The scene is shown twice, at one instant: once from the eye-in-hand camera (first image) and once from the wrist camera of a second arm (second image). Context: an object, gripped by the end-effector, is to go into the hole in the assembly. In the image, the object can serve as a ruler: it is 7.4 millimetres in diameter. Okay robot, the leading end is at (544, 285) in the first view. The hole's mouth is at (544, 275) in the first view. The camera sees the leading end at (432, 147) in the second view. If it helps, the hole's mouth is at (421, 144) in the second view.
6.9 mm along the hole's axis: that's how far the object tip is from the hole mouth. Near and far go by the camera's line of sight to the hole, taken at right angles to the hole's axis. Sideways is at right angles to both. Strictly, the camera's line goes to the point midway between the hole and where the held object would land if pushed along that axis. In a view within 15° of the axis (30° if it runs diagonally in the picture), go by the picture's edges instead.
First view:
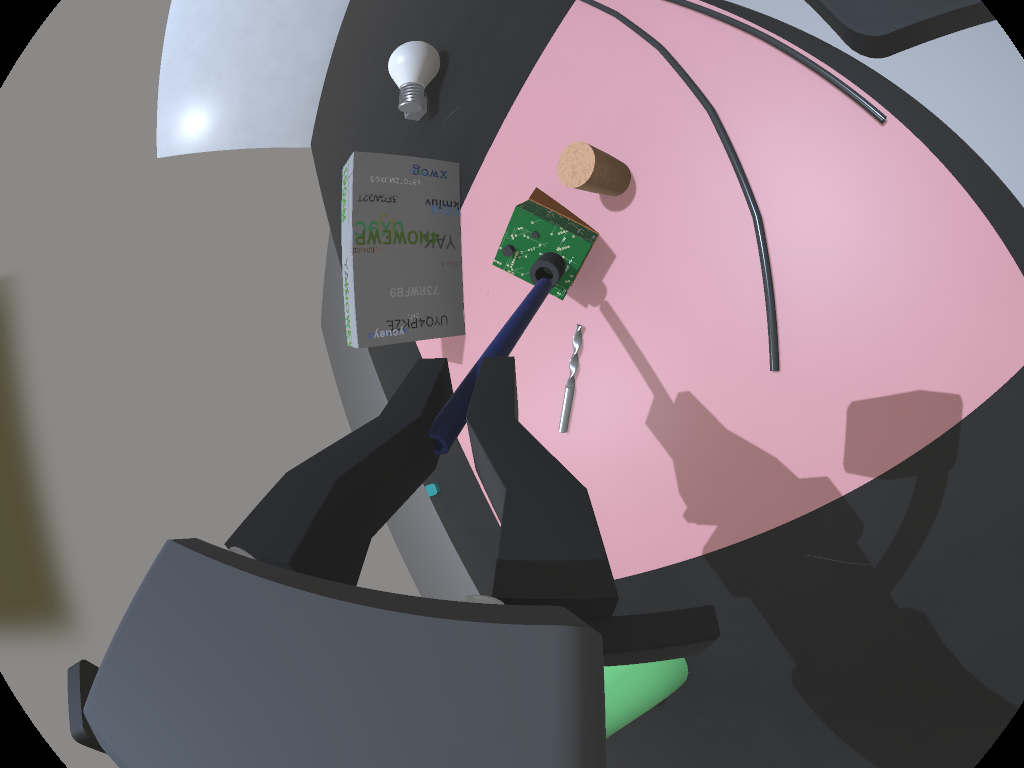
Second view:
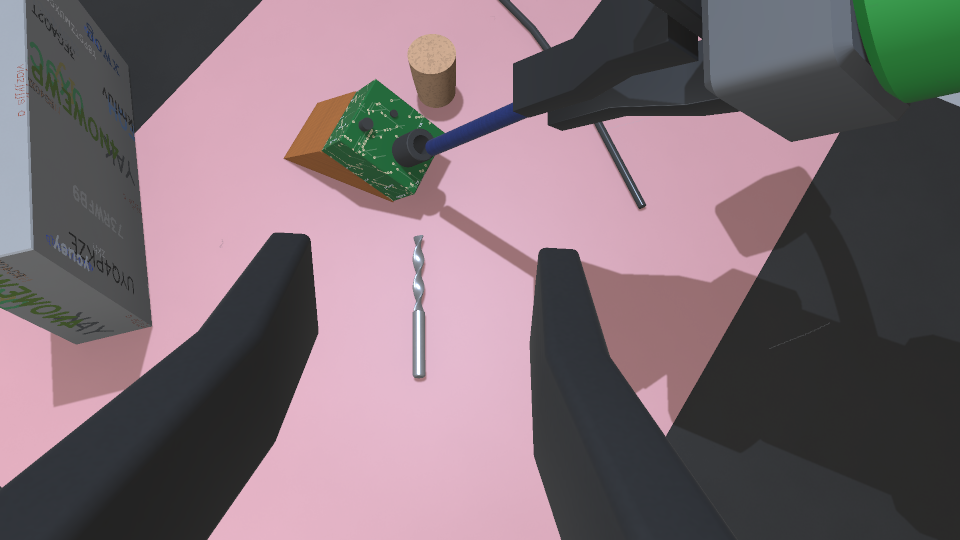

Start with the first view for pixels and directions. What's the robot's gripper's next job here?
Move the object 2.2 mm left and 2.4 mm up in the image. Then guide it straight in.
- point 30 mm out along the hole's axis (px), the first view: (526, 298)
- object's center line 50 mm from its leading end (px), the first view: (511, 332)
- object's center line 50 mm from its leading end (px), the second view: (492, 121)
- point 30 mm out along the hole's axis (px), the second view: (454, 130)
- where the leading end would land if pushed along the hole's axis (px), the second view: (425, 150)
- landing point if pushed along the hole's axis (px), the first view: (548, 280)

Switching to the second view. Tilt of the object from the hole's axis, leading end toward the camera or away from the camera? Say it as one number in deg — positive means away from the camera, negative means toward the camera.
-0.3

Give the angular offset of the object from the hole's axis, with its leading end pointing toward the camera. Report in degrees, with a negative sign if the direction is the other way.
0.3
